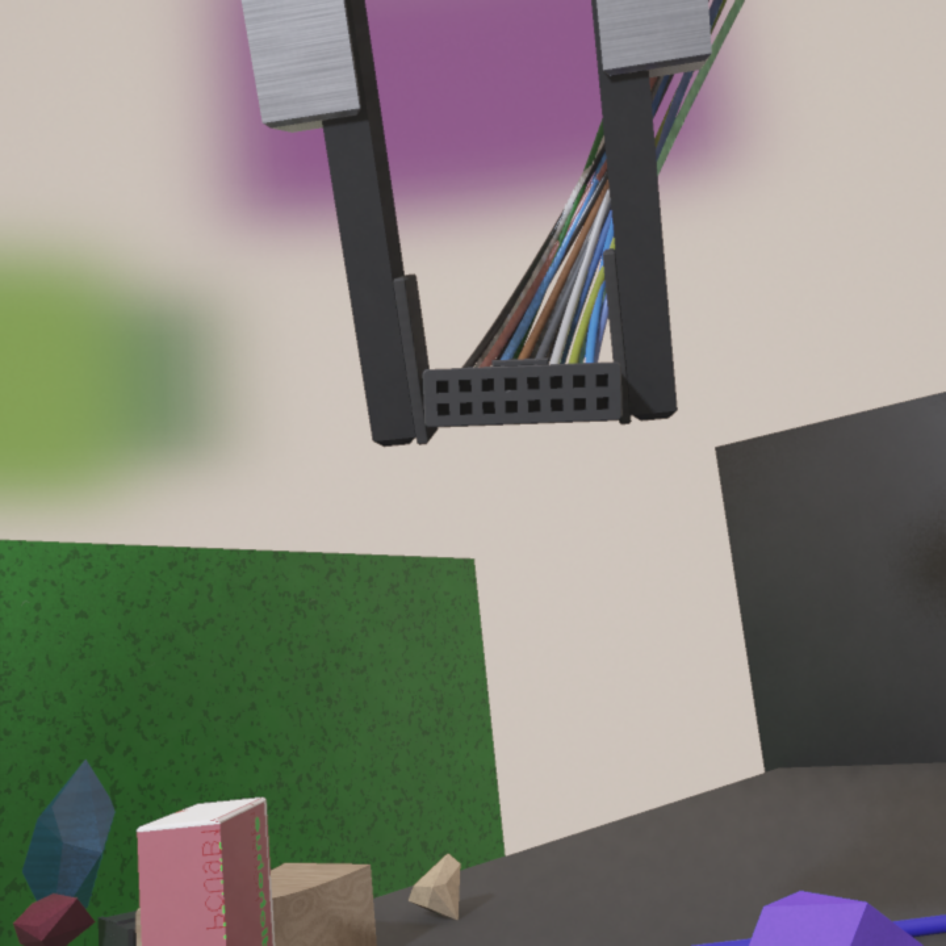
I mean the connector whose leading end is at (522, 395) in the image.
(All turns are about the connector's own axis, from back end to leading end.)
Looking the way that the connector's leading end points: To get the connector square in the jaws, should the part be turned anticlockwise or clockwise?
Clockwise
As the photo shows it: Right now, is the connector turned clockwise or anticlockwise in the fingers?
Clockwise
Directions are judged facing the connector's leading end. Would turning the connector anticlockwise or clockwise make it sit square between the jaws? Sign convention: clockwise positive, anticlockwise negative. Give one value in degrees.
-4
